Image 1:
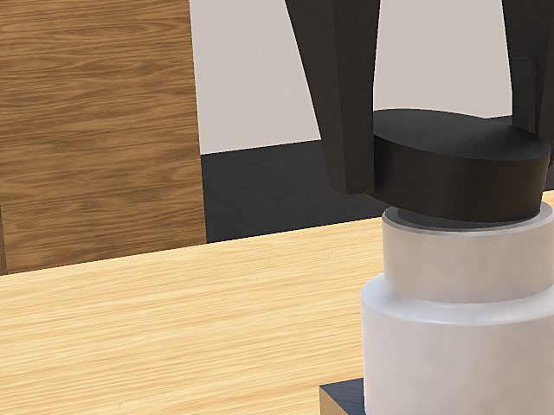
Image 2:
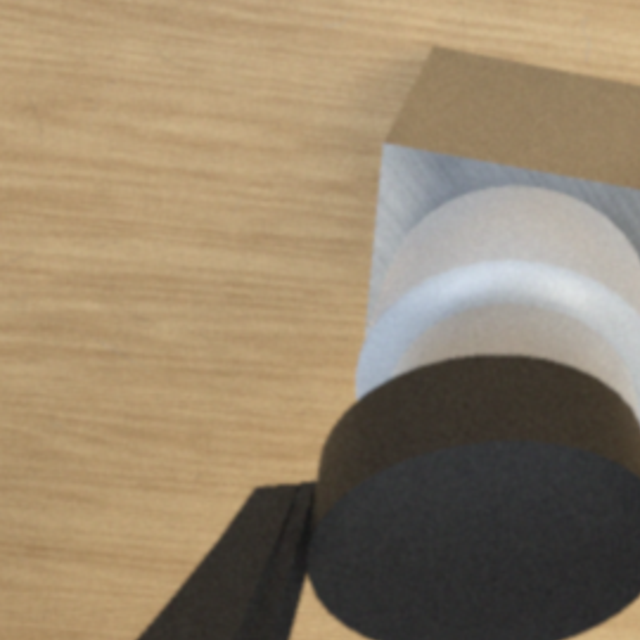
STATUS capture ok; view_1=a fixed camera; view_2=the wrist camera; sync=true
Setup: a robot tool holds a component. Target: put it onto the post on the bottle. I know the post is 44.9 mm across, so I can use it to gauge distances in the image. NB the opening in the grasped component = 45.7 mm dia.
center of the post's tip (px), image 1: (467, 210)
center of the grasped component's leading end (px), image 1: (444, 191)
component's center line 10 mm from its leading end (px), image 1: (450, 154)
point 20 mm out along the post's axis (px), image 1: (466, 134)
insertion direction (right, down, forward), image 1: [0.06, 0.97, 0.23]
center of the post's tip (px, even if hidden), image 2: (509, 480)
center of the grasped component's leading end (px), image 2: (486, 473)
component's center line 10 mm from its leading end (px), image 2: (490, 528)
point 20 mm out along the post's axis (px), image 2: (504, 578)
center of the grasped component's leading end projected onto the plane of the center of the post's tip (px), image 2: (487, 453)
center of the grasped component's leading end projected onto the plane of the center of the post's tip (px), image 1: (444, 208)
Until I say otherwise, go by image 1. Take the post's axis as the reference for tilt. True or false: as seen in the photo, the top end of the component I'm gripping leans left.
False
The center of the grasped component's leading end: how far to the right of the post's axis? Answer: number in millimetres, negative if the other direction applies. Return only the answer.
-5.9
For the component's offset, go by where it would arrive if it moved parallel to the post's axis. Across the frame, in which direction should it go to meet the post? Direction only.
right
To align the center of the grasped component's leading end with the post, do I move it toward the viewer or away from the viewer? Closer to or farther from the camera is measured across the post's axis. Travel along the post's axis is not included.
toward
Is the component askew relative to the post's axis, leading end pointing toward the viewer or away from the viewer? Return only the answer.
away
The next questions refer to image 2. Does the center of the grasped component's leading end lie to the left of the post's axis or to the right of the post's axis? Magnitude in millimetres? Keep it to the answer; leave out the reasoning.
3.6 mm left
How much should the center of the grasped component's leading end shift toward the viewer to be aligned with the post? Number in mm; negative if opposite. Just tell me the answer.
-5.3
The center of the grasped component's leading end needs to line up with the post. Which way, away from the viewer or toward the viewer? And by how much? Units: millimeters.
5.3 mm away
